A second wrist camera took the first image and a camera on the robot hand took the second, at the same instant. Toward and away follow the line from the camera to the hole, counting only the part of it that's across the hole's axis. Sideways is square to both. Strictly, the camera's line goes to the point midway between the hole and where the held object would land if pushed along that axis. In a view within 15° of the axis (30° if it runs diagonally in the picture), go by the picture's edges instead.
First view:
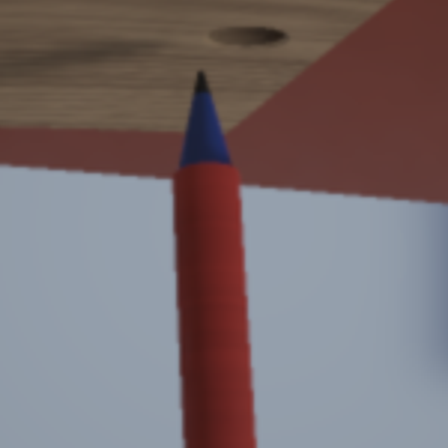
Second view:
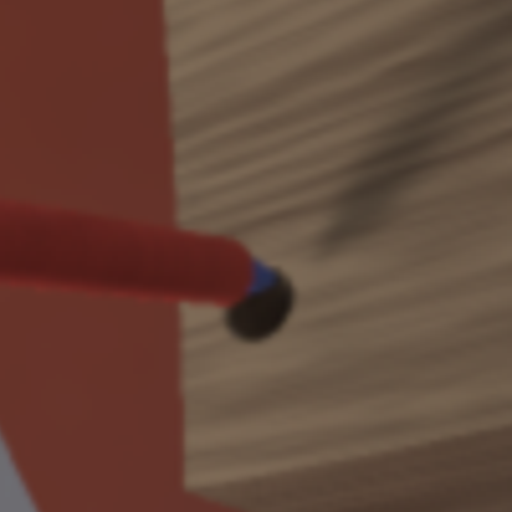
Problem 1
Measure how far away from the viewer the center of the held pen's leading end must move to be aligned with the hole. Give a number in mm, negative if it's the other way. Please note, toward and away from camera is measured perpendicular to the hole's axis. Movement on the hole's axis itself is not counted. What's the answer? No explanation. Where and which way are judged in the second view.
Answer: +4
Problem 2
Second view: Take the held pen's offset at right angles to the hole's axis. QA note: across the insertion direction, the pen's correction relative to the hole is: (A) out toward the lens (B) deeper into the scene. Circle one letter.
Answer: B
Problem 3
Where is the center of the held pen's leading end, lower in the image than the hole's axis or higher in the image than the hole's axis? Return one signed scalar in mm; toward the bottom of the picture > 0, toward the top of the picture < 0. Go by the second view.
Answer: -3
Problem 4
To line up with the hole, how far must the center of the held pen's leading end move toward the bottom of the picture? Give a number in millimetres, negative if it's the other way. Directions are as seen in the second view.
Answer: +3
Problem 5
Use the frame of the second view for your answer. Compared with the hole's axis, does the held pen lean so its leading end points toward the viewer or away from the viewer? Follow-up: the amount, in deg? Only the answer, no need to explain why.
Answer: Away, 9°
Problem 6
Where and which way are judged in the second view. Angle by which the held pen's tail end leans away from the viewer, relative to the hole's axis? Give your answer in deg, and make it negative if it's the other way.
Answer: -9
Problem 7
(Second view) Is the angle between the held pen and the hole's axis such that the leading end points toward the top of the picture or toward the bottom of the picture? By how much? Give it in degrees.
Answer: Up, 11°
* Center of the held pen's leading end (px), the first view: [200, 72]
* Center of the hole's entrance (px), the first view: [246, 38]
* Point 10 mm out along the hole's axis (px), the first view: [246, 127]
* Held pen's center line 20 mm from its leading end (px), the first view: [209, 248]
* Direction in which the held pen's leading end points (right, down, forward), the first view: [-0.06, -0.95, 0.31]
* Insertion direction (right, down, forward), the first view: [0.00, -1.00, 0.09]
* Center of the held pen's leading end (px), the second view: [279, 279]
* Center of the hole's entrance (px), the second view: [258, 301]
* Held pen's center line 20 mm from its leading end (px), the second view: [184, 266]
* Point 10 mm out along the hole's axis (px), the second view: [211, 274]
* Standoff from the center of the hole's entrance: 4 mm
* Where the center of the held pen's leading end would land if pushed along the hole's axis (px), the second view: [297, 290]
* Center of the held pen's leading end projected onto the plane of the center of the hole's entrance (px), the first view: [201, 36]
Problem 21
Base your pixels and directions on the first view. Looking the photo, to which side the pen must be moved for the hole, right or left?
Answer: Right
